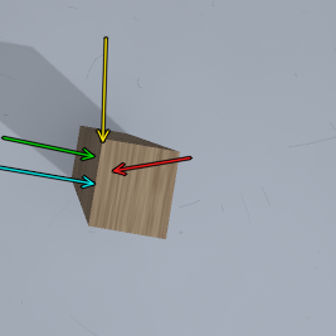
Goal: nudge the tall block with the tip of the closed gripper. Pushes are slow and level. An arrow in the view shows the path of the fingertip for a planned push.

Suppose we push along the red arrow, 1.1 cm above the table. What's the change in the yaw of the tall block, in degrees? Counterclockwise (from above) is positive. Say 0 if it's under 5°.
-13

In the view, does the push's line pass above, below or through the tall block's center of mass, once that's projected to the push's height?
Below it

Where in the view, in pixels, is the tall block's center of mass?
(112, 168)

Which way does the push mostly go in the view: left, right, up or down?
left
